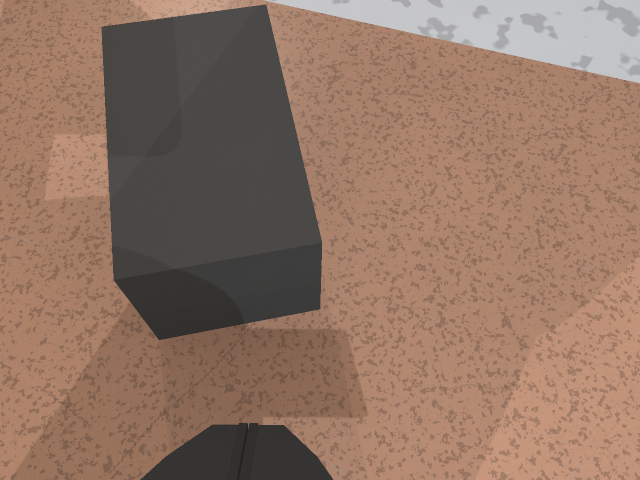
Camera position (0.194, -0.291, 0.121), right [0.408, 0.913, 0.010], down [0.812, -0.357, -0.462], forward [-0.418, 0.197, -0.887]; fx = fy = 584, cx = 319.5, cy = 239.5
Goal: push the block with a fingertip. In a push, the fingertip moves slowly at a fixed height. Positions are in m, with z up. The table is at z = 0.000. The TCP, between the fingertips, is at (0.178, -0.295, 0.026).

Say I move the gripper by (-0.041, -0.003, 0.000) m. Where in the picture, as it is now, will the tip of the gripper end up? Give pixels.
(155, 239)

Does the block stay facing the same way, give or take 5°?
No
